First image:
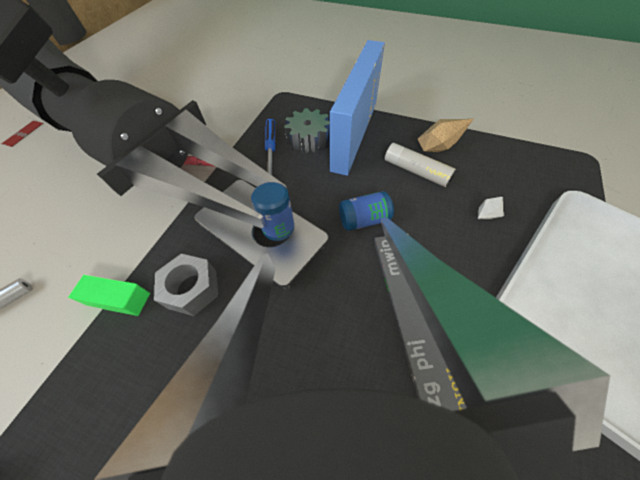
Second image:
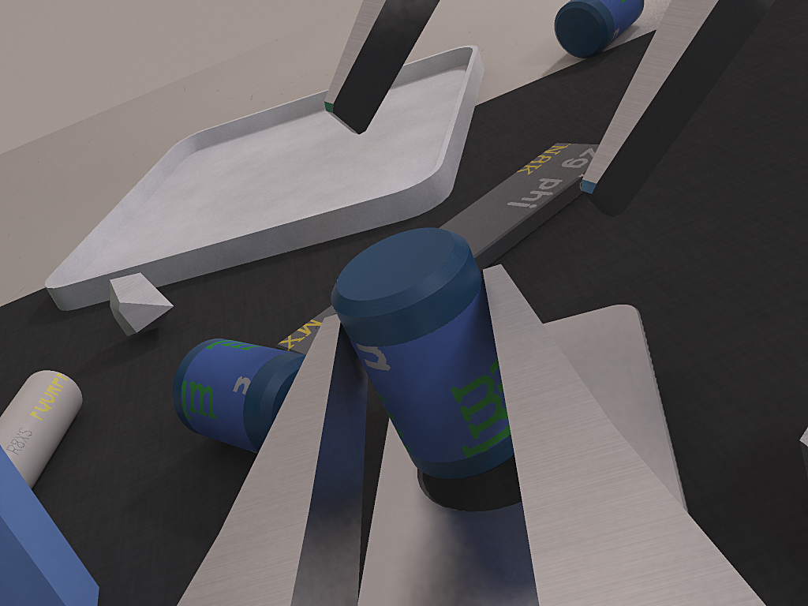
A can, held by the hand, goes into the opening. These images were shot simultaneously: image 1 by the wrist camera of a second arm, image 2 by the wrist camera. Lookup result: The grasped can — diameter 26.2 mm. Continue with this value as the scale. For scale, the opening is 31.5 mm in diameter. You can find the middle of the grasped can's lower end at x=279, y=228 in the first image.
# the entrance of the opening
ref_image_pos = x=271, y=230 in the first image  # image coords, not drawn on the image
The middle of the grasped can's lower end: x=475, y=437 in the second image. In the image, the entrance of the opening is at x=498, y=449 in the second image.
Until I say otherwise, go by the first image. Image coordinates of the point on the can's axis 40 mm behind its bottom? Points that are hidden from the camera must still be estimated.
x=269, y=194
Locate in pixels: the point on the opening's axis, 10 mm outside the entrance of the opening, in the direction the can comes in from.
x=269, y=223
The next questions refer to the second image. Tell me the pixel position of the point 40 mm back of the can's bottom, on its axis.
x=398, y=270
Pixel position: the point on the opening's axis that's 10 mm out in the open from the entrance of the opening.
x=482, y=408
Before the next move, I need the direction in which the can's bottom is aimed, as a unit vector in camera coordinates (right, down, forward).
[0.37, 0.80, 0.47]
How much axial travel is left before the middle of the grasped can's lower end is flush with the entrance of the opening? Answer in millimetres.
0.7 mm
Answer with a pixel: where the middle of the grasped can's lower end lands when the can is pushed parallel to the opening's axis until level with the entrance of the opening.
x=476, y=440
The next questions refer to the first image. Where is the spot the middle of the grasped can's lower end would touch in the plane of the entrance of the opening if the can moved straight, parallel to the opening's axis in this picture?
x=279, y=229
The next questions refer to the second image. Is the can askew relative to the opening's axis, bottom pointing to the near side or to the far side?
Far side
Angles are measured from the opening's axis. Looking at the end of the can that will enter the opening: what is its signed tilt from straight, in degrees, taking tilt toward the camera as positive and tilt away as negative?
-2°
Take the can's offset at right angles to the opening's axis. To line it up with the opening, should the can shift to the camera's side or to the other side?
the camera's side
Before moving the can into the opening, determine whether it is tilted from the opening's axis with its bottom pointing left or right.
Right
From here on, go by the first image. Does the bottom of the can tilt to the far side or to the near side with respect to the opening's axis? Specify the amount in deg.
Near side, 3°
